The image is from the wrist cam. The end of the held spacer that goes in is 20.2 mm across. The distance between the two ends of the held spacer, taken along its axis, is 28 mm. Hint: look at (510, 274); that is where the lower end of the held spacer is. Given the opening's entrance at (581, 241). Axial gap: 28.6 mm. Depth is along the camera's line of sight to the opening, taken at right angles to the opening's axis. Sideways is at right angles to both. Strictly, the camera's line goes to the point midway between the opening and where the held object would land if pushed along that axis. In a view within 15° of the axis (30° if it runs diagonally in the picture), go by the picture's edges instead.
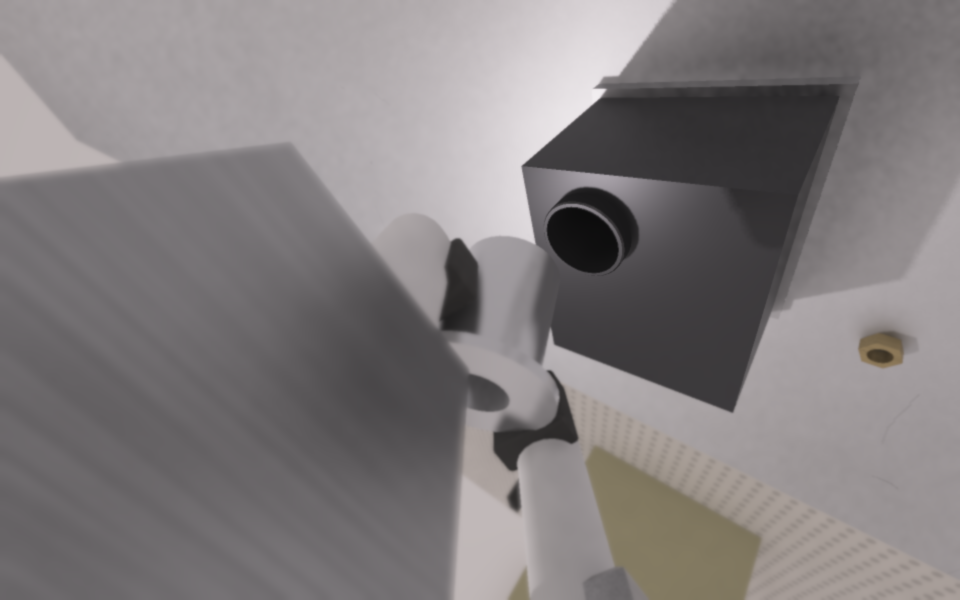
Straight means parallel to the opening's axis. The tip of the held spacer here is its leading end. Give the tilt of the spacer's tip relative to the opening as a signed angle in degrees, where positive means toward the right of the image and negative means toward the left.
-19°
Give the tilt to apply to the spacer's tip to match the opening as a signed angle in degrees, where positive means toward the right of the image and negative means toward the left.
+19°
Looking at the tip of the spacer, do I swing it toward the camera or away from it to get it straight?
Toward
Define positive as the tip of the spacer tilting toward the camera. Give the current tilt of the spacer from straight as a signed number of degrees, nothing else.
-11
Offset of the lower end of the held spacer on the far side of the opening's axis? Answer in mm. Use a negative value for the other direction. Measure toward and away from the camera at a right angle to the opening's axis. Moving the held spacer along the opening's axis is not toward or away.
-9.1
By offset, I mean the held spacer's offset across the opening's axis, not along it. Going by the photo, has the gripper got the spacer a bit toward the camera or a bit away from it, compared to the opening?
A bit toward the camera, 9.1 mm.
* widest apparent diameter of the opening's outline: 79 px
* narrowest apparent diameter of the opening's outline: 57 px
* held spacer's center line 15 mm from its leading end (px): (493, 331)
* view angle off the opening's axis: 46°
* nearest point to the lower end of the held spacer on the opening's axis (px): (520, 313)
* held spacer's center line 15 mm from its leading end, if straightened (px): (466, 322)
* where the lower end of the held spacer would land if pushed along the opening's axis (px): (577, 202)
